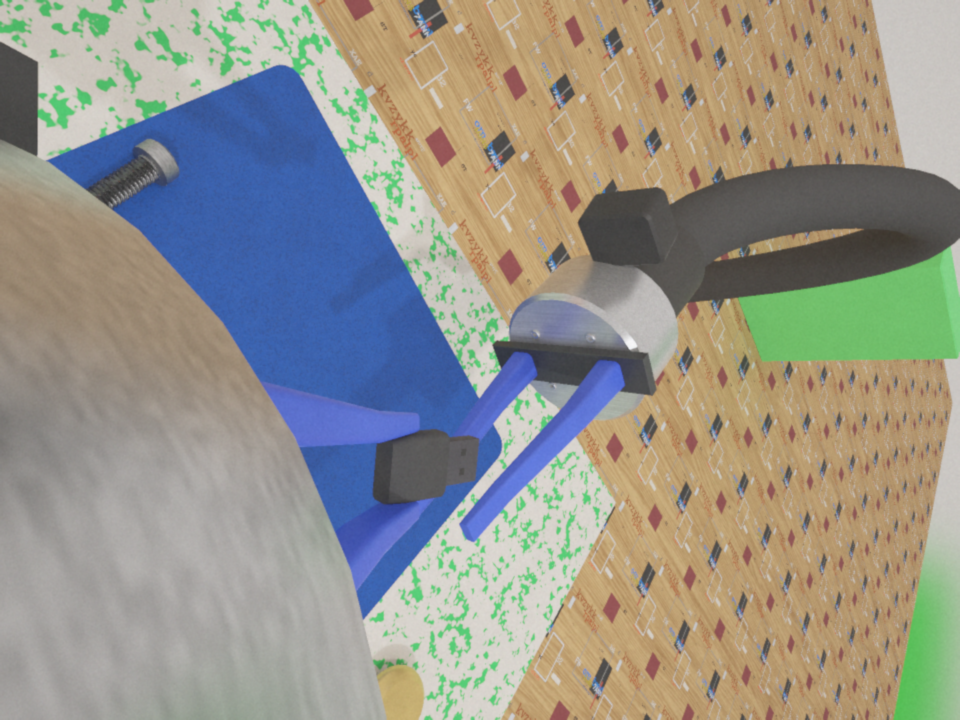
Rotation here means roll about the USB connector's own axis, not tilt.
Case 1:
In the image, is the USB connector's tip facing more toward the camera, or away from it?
away
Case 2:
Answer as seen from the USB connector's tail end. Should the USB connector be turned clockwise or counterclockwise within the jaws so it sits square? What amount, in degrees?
8 degrees counterclockwise
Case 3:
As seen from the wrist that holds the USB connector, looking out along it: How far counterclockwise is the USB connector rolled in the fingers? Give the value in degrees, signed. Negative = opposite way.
-8
